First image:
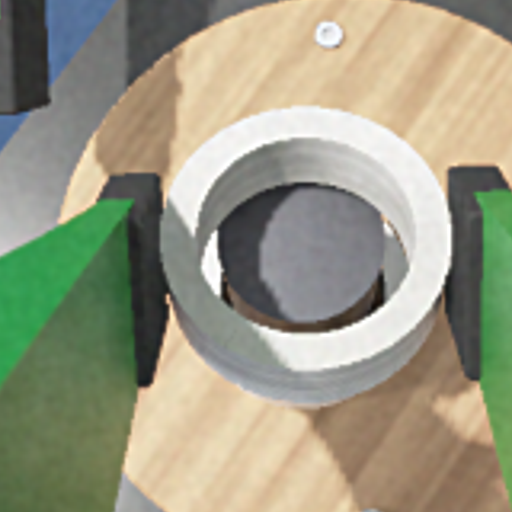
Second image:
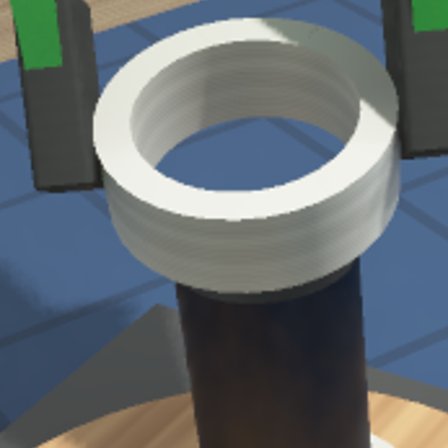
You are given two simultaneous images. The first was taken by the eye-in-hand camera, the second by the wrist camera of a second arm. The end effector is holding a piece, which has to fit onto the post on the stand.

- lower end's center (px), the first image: (305, 273)
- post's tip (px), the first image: (300, 238)
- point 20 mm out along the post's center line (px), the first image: (299, 200)
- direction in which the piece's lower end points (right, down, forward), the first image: [-0.02, 0.42, 0.91]
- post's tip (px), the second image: (265, 252)
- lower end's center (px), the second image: (254, 189)
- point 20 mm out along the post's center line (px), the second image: (248, 92)
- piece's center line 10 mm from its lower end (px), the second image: (245, 122)
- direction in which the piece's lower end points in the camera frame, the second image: [0.07, 0.60, 0.80]
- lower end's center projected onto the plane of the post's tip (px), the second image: (258, 228)
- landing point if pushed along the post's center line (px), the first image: (305, 281)
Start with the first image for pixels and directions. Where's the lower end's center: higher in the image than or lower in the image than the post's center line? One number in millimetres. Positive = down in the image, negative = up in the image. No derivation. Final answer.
5.6
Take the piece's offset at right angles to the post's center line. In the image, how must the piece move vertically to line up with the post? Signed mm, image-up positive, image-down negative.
+5.6 mm
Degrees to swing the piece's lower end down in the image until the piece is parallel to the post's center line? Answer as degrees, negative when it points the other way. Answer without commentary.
-14
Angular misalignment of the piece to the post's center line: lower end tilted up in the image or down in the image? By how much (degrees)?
14° down
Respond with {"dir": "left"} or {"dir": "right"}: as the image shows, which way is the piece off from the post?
{"dir": "right"}
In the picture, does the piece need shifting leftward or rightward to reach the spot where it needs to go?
It needs shifting leftward.
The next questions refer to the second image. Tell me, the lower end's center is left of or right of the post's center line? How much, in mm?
0.4 mm left
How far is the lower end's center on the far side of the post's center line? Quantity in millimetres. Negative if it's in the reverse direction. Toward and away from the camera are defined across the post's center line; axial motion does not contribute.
5.6
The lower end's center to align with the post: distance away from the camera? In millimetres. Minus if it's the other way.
-5.6
